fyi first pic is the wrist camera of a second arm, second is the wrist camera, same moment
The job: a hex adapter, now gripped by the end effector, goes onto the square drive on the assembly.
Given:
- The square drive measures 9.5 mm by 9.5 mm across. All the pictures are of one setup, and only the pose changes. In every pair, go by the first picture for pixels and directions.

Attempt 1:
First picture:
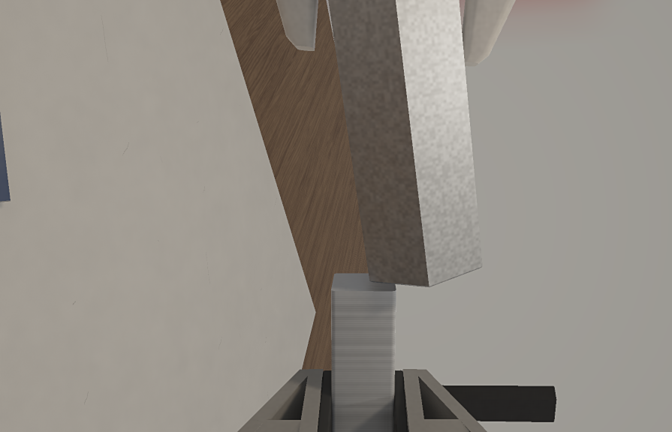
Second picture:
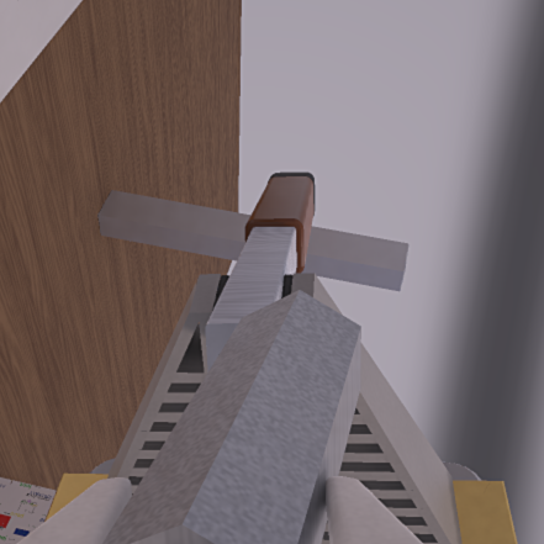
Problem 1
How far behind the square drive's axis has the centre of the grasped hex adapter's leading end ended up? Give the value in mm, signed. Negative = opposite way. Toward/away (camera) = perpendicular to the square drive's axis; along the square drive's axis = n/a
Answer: 1.9

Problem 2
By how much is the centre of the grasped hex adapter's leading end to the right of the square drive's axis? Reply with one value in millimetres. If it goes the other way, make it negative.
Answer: 9.1

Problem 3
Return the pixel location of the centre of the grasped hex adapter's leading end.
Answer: [423, 264]

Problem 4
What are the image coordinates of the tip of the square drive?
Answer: [363, 281]

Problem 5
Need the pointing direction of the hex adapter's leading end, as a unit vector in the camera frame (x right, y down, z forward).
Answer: [0.13, 0.95, 0.27]

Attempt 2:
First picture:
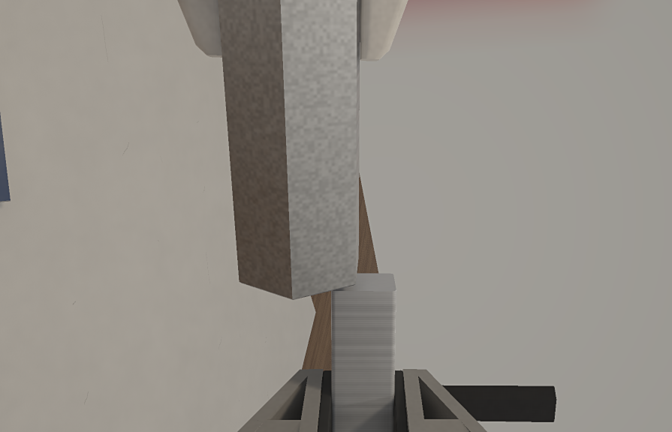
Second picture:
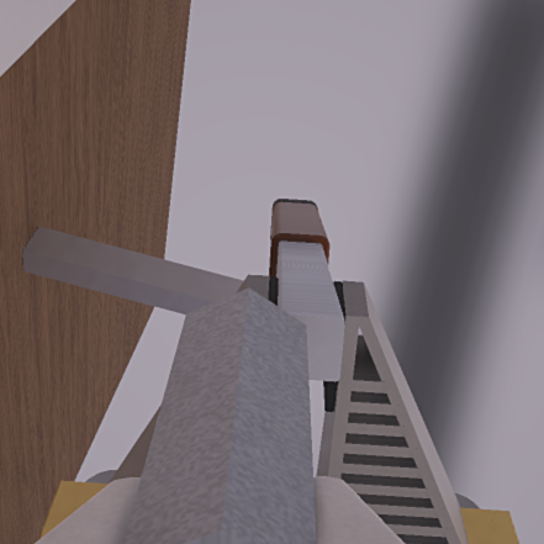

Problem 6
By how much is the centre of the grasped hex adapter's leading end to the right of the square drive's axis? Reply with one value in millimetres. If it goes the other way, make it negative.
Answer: -9.4

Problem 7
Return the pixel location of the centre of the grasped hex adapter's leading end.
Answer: [302, 270]

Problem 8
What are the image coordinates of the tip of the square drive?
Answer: [363, 281]

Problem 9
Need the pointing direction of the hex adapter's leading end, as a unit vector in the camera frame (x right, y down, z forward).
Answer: [-0.02, 0.94, 0.35]

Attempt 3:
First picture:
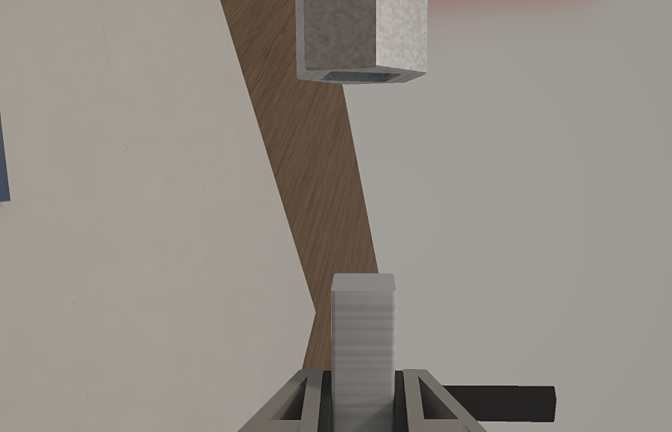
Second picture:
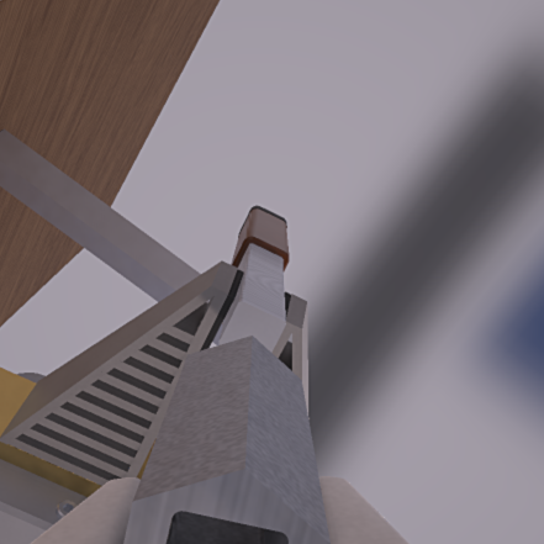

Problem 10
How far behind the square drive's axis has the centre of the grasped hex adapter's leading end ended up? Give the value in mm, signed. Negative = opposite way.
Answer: -1.2

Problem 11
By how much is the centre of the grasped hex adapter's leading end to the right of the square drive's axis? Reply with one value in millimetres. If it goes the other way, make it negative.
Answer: -0.8

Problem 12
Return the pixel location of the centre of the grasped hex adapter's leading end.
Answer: [359, 77]

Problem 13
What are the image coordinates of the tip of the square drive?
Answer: [363, 281]

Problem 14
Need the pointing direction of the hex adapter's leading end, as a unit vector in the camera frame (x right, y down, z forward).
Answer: [0.00, 0.99, 0.11]

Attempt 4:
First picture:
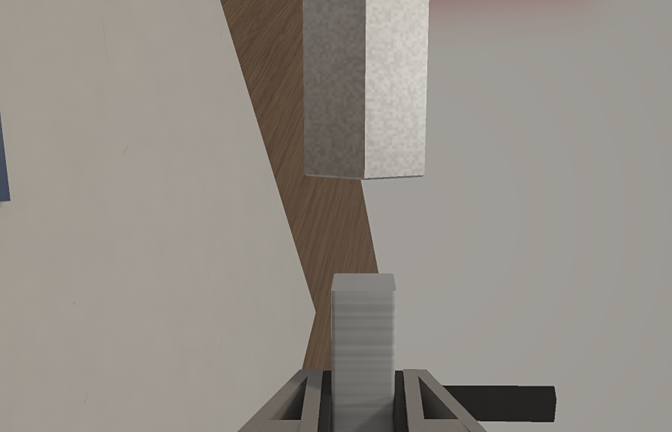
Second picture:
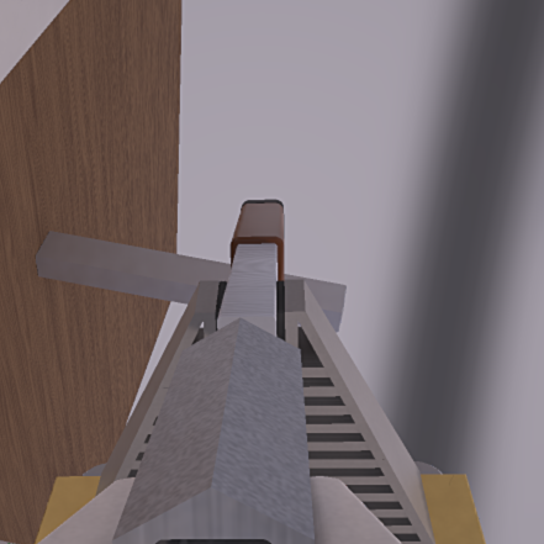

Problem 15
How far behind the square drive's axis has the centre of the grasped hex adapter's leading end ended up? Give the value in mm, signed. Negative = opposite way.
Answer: 0.0

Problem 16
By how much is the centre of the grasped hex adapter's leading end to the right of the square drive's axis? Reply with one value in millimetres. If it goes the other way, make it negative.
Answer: 0.0

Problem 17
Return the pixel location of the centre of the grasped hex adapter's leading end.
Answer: [364, 173]

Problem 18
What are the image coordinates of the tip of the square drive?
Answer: [363, 281]

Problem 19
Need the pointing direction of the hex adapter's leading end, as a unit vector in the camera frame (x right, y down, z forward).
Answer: [-0.01, 0.98, 0.17]
